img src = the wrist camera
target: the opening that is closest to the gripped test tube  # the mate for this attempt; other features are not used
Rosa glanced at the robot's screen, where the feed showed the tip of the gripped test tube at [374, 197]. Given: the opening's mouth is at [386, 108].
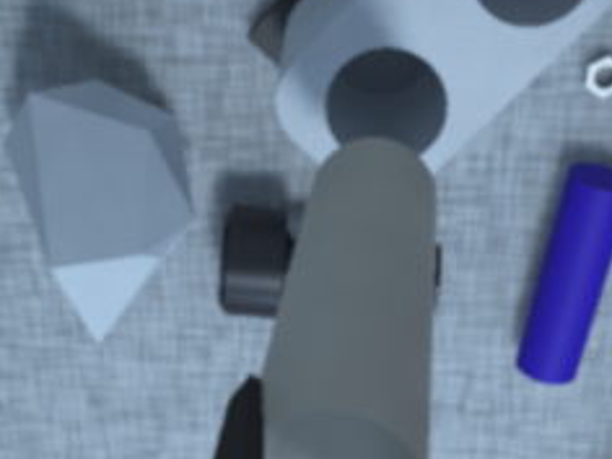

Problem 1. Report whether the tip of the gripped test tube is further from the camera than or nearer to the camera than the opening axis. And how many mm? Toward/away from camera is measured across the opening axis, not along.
Further, 4 mm

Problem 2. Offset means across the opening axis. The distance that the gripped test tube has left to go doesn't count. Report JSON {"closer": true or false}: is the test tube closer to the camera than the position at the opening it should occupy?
{"closer": false}

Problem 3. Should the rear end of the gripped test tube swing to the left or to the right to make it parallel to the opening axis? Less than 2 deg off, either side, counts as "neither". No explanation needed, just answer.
Right

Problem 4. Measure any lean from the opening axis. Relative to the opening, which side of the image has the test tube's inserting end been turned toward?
Right

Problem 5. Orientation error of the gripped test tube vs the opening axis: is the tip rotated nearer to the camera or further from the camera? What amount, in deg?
Further, 3 deg

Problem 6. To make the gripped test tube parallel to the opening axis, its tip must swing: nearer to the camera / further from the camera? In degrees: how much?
Nearer, 3 deg

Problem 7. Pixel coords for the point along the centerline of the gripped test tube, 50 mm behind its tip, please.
[357, 304]

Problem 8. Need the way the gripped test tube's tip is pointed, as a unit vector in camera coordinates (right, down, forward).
[0.08, -0.51, 0.86]

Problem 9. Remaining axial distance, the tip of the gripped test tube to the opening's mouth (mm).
40 mm

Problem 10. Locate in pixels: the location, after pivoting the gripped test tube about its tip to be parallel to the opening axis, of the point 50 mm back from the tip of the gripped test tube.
[377, 320]

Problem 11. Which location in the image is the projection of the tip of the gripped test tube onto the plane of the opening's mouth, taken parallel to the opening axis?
[372, 124]
